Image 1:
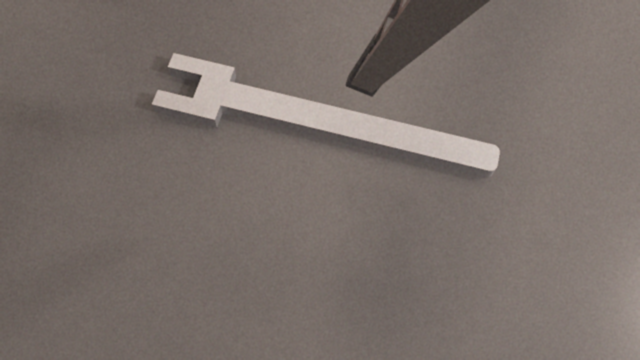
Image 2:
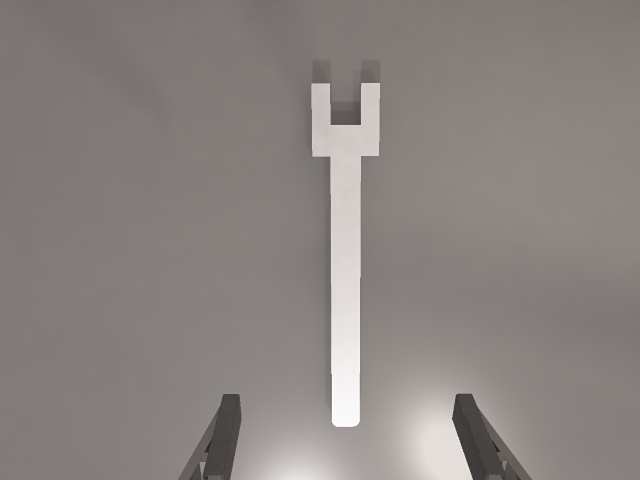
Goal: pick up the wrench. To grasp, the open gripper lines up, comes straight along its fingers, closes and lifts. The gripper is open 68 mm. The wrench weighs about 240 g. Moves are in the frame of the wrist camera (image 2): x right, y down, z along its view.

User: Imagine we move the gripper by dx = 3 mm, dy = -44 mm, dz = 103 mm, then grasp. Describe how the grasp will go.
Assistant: It's held firmly, and lifts cleanly.

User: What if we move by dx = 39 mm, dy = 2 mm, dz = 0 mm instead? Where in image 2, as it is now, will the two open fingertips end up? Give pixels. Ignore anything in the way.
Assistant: (361, 413) and (573, 413)

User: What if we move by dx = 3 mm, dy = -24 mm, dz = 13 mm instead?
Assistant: (256, 323) and (451, 323)
